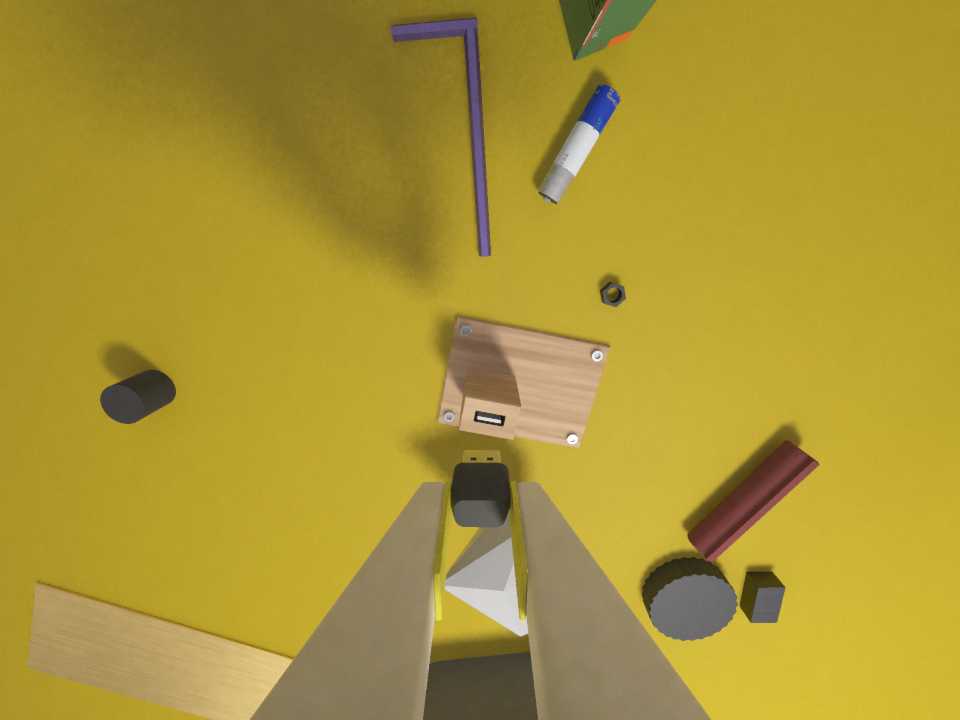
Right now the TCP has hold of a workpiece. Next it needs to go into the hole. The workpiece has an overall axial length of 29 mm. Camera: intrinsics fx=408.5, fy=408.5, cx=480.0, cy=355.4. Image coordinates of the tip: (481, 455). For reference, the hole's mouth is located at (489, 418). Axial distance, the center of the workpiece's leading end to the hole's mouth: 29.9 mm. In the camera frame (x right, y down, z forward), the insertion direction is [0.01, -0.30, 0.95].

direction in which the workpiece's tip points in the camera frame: [0.02, -0.29, 0.96]
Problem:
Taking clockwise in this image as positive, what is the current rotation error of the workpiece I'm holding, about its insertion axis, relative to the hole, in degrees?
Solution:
-11°
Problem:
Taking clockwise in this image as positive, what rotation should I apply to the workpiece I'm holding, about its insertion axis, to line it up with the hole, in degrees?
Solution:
+11°
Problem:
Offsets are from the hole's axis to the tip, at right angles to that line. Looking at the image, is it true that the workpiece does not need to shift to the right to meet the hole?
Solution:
No
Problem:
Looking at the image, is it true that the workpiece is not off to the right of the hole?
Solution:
Yes
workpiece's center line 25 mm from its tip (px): (480, 503)
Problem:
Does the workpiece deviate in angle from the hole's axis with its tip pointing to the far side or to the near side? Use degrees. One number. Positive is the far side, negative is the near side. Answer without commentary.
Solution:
+1
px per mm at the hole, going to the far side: 2.2
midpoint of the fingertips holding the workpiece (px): (480, 500)
